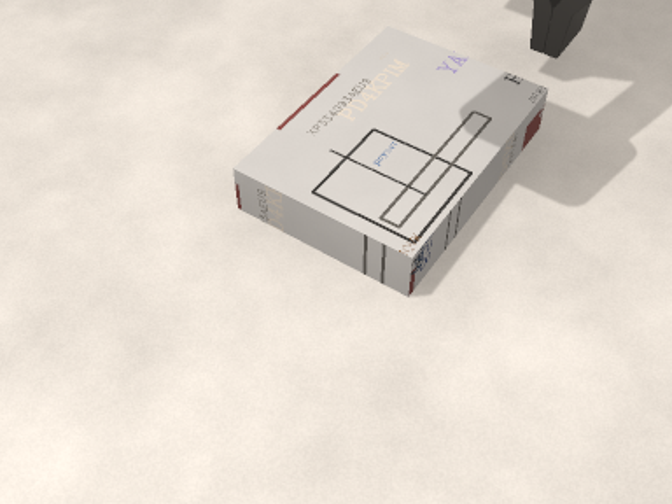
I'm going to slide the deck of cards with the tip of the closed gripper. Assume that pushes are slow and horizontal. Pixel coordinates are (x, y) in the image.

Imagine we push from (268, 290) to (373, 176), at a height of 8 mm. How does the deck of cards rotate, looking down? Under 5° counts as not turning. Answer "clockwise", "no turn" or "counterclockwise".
no turn
